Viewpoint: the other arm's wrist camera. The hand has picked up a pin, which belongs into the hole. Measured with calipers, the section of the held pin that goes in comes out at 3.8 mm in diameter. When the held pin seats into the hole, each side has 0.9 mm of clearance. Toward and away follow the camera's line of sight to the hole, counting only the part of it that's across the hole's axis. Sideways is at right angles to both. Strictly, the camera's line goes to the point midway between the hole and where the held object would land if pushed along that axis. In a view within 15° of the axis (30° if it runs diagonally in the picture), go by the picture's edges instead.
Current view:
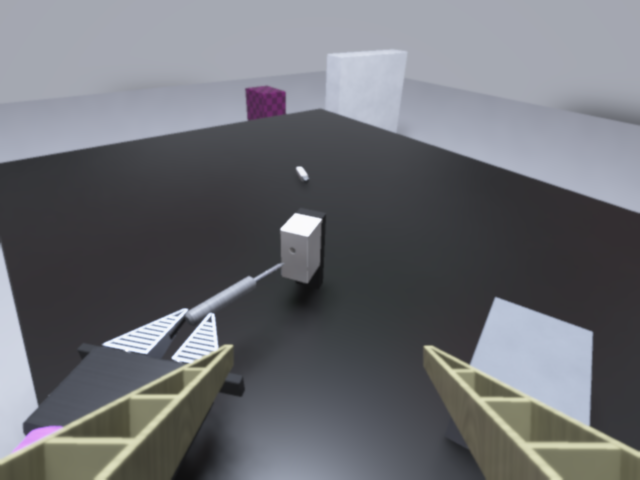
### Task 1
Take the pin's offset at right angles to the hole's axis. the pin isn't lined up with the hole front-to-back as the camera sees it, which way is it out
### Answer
back, away from the camera
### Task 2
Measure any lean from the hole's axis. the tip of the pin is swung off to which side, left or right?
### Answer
right
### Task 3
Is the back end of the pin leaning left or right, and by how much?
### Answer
Left, 17°
